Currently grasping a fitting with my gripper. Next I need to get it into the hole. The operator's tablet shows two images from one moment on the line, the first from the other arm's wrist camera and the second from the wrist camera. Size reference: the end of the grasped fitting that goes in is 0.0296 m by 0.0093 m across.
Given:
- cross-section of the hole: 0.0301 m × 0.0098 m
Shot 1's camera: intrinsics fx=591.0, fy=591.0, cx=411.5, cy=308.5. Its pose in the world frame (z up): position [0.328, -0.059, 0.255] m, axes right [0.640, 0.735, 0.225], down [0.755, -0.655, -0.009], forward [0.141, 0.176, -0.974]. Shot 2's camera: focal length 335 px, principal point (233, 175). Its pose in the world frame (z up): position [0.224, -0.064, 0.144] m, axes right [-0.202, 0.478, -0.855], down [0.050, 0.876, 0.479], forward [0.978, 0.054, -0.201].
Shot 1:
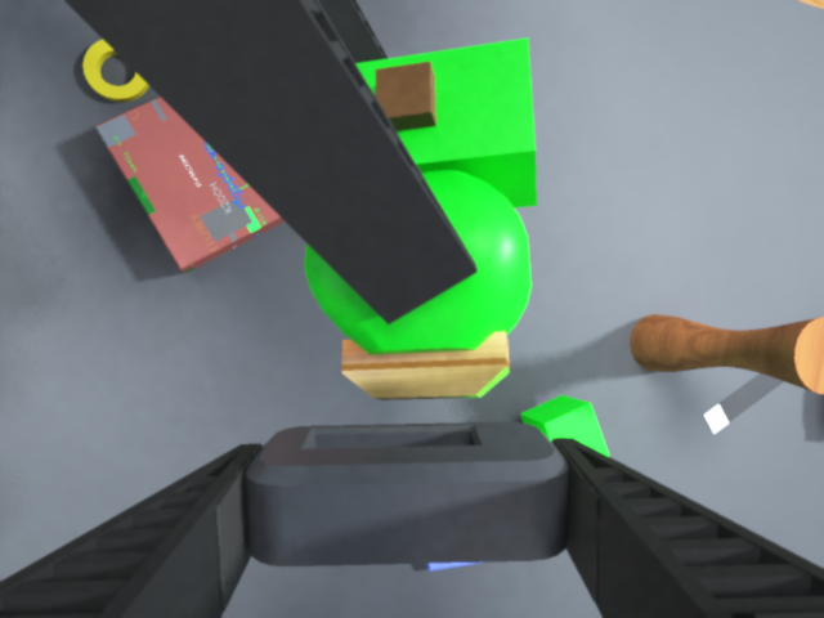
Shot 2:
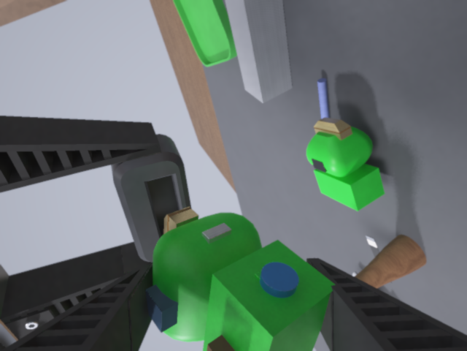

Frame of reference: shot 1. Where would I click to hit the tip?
(427, 397)
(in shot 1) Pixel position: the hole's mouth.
(392, 436)
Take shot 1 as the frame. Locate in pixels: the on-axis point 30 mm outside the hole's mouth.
(388, 274)
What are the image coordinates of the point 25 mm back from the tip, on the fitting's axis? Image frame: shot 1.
(424, 265)
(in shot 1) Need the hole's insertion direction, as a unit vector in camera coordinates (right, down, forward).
[0.02, 0.99, 0.11]
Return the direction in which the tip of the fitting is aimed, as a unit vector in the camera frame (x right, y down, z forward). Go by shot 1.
[0.01, 0.98, -0.22]
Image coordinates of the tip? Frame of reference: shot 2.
(170, 235)
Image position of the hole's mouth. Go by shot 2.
(167, 209)
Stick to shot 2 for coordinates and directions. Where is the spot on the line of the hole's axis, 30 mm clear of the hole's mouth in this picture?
(186, 267)
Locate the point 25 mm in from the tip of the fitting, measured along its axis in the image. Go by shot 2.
(208, 276)
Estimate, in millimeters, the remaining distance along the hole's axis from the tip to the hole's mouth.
7.6 mm
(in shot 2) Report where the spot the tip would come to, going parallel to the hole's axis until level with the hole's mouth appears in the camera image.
(166, 222)
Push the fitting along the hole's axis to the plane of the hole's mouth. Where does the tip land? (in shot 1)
(427, 438)
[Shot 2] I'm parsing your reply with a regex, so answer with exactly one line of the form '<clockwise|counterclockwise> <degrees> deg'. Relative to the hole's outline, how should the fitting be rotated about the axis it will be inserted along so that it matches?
counterclockwise 12.7 deg
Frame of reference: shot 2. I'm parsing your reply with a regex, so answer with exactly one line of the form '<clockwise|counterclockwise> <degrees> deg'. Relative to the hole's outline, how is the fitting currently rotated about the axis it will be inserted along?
clockwise 12.7 deg
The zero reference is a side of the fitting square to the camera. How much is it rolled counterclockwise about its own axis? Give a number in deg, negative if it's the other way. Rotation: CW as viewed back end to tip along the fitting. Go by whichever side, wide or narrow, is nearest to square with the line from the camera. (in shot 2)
-32.2
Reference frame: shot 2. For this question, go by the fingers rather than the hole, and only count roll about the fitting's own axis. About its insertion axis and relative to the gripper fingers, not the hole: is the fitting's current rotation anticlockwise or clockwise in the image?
clockwise
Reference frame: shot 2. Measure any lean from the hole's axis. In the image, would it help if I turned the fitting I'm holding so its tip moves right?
Yes
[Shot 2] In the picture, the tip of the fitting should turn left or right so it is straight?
right
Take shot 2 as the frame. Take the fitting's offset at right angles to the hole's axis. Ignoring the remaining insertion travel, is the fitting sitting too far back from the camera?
Yes.
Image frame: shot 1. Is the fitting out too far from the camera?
No
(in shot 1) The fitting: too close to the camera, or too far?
Too close
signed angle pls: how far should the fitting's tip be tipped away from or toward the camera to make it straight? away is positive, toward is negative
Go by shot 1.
+19.2°
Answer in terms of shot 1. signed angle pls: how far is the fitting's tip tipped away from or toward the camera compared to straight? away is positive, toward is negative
-19.2°
